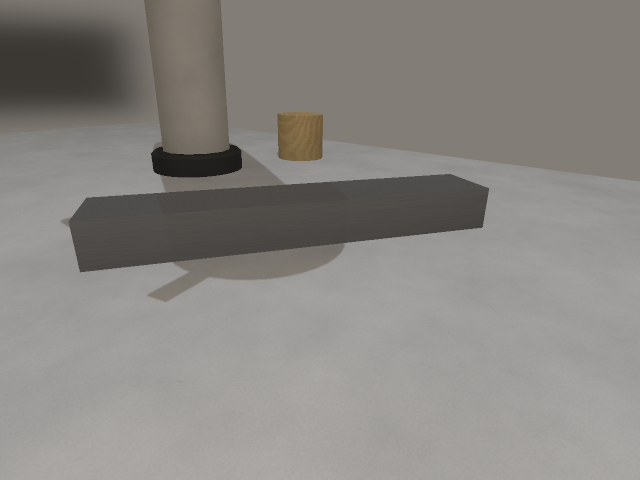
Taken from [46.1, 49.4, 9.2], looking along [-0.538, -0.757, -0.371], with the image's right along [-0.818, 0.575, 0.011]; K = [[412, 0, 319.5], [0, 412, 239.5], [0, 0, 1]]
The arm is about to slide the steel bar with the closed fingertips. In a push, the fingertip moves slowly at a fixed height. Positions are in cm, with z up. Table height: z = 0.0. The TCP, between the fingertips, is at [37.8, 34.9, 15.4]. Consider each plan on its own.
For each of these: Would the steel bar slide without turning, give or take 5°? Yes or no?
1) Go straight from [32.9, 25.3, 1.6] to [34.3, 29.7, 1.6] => No
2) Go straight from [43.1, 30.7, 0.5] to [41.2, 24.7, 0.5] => No
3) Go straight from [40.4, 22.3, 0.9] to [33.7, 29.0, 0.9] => No
